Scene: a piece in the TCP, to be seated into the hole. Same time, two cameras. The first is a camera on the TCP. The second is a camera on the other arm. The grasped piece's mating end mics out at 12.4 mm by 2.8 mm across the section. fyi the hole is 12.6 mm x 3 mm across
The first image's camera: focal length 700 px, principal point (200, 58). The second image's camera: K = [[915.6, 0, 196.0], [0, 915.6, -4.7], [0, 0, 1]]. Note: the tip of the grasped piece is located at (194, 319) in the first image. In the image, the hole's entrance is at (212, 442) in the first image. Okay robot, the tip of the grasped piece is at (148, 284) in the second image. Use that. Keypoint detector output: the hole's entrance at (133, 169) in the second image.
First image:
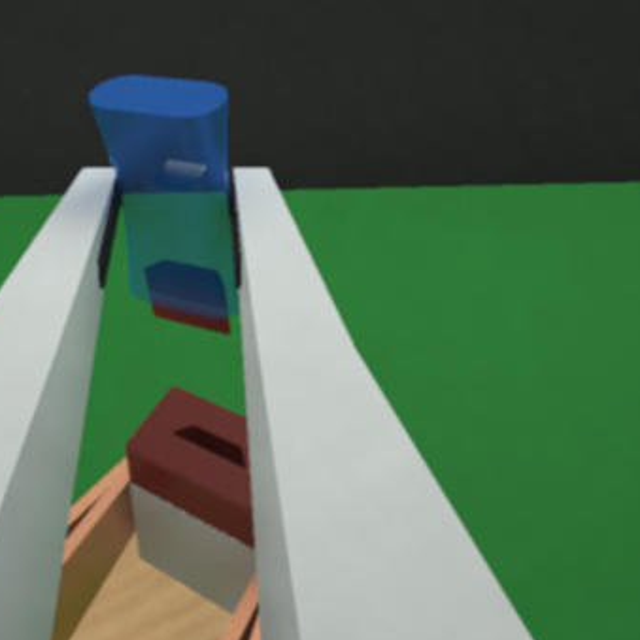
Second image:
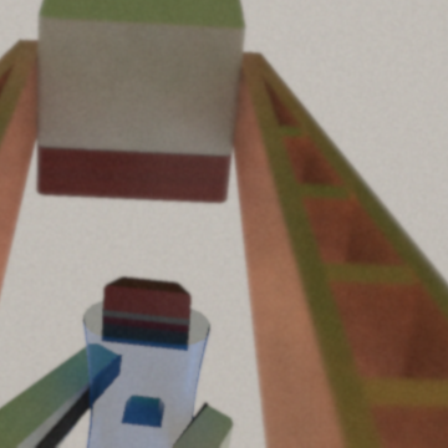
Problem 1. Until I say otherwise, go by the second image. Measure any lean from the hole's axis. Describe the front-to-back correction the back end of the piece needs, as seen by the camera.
Leaning away from the camera
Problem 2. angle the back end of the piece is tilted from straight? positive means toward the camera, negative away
+7°
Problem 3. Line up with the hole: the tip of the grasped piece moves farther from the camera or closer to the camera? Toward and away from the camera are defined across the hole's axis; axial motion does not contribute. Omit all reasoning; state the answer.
closer
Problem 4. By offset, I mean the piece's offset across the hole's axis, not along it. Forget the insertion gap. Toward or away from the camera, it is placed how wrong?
Too far away from the camera
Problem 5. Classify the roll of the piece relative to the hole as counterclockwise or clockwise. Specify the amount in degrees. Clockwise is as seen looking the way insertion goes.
7 degrees counterclockwise
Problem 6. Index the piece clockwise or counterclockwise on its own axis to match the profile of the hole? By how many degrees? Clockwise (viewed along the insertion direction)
7 degrees clockwise
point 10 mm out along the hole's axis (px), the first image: (208, 391)
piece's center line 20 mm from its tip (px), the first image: (176, 207)
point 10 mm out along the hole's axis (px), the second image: (130, 233)
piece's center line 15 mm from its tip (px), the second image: (143, 375)
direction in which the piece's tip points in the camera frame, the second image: [0.06, -0.96, -0.28]
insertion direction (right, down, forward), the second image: [0.08, -0.92, -0.39]
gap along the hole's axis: 20 mm
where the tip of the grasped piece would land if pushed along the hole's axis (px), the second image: (157, 161)
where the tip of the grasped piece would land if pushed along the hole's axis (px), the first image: (202, 424)
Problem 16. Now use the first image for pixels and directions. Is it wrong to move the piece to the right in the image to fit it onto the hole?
No
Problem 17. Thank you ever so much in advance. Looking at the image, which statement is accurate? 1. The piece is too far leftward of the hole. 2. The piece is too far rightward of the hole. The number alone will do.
1
